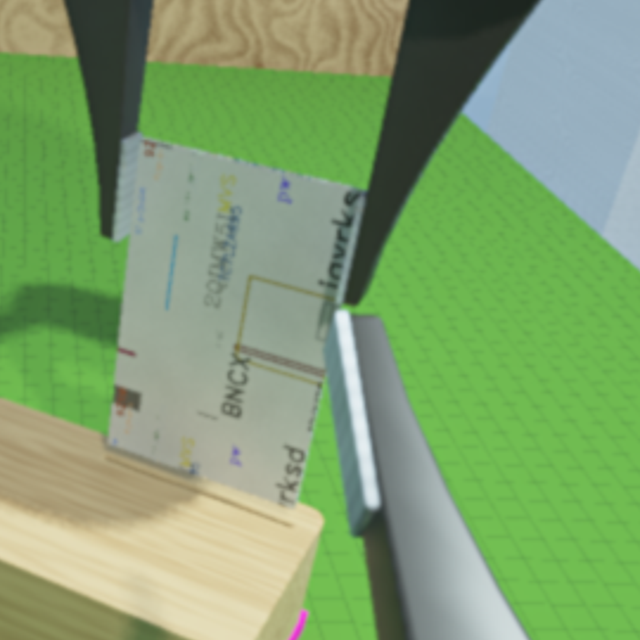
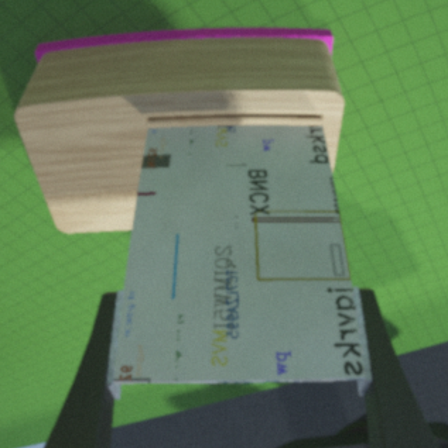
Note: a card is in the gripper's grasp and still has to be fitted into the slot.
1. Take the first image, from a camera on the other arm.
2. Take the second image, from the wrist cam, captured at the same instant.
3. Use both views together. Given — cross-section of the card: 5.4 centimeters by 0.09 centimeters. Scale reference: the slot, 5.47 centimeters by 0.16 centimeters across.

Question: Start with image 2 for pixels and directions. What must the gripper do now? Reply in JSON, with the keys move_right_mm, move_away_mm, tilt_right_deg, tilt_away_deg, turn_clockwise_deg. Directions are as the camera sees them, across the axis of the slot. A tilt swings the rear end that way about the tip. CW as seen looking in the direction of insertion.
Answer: {"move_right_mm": -0.3, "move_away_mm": 0.0, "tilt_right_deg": 0, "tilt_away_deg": 0, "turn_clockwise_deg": 0}
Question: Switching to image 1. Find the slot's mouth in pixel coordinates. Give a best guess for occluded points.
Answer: [195, 489]
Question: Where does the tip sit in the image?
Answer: [198, 475]
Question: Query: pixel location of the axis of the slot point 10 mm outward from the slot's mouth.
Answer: [200, 458]
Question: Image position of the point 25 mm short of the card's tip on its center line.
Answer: [211, 395]
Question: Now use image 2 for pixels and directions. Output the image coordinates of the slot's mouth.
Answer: [234, 117]
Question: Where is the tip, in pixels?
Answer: [235, 125]
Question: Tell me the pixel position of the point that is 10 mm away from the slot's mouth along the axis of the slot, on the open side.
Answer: [234, 136]
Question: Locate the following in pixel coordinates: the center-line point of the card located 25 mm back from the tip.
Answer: [236, 180]
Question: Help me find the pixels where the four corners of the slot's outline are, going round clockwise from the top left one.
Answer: [149, 118], [319, 115], [318, 119], [150, 122]
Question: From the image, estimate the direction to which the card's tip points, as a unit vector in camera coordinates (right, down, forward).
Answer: [-0.01, -0.87, 0.49]
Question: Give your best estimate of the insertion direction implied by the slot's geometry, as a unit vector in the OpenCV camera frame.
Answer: [-0.01, -0.87, 0.49]
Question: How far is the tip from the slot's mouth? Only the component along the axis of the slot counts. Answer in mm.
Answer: 4.7 mm
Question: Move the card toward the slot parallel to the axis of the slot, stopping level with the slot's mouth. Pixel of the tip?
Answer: [235, 117]
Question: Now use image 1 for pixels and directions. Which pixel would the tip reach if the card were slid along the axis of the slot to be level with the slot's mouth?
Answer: [196, 489]
